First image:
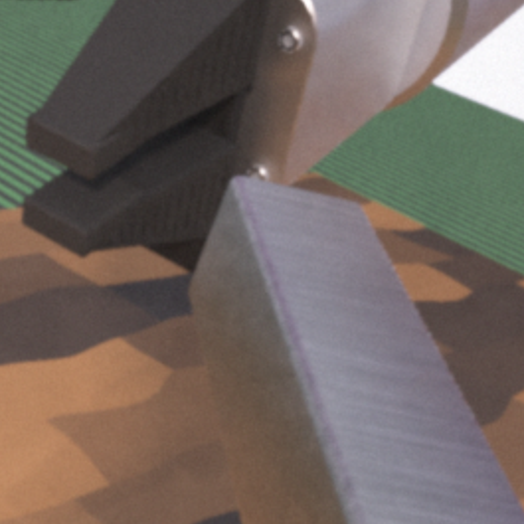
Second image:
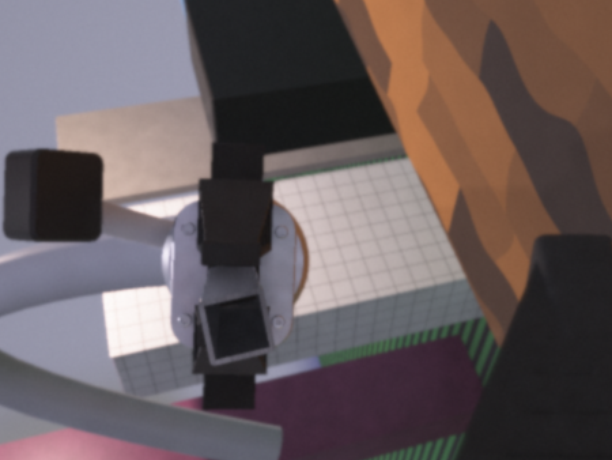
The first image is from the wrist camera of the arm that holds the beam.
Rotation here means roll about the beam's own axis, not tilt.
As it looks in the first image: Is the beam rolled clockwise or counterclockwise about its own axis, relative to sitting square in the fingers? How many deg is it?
14 degrees clockwise
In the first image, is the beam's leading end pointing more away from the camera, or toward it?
away
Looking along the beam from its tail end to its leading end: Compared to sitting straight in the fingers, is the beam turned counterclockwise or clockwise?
clockwise
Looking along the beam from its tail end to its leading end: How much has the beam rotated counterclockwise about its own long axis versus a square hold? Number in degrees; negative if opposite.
-14
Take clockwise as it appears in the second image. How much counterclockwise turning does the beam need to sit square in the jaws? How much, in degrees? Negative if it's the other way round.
-14
